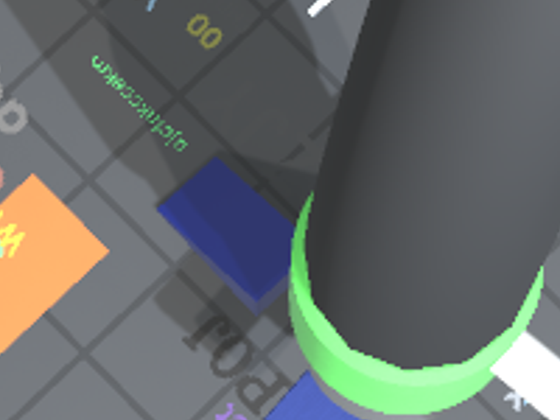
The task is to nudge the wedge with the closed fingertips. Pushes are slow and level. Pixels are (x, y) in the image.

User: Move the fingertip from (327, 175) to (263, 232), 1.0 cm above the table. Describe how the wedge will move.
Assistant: It slides along with almost no turn.
